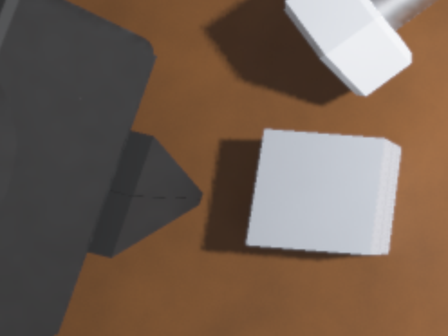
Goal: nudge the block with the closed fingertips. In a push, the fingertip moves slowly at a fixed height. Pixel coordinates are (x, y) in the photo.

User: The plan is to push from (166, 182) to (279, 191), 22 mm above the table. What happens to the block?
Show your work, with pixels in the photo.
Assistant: In the photo, it goes mostly right.
The center of mass is at (328, 193). Projected to the push's height, it's at (322, 192).
The push's line passes through the center of mass.
Pushing right, through the center of mass, slides it with almost no turn.
Answer: It slides along with almost no turn.
